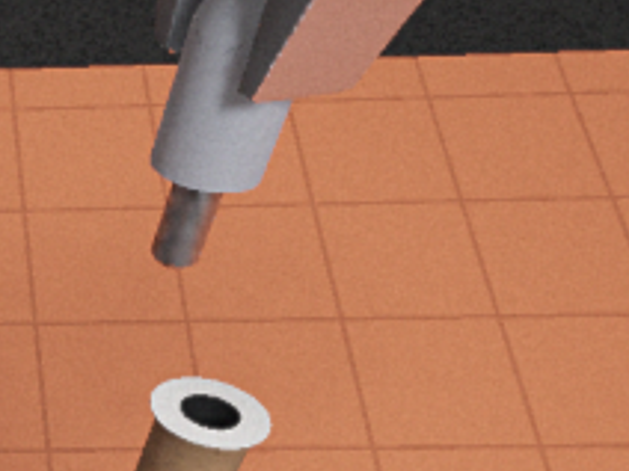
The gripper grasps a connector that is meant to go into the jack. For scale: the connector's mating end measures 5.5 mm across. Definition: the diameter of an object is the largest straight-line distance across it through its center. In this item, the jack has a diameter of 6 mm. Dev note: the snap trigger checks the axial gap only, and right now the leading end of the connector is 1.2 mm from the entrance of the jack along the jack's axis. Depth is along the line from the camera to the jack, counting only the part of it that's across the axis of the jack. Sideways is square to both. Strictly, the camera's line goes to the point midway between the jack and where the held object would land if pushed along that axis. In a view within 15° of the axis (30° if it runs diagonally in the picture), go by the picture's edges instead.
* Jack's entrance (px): [209, 412]
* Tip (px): [172, 260]
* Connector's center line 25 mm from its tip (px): [253, 29]
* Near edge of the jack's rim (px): [204, 428]
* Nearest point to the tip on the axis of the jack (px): [214, 401]
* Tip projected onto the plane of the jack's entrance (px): [169, 270]
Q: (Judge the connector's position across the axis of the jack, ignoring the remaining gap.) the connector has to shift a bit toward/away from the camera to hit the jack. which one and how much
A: toward, 26.1 mm
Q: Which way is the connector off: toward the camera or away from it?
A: Away from the camera, 26.1 mm.
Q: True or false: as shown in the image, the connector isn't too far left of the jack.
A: False
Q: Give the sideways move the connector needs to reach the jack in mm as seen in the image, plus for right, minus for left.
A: +9.1 mm
